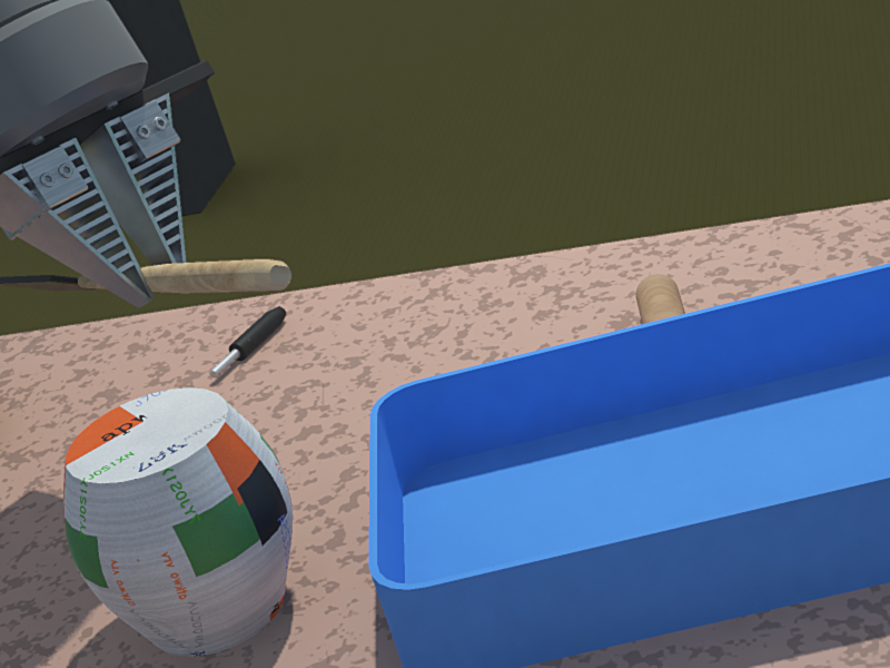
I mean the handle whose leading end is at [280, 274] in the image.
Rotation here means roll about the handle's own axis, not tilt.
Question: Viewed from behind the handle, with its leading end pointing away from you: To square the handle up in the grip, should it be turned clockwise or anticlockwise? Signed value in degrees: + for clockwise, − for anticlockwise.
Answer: 30
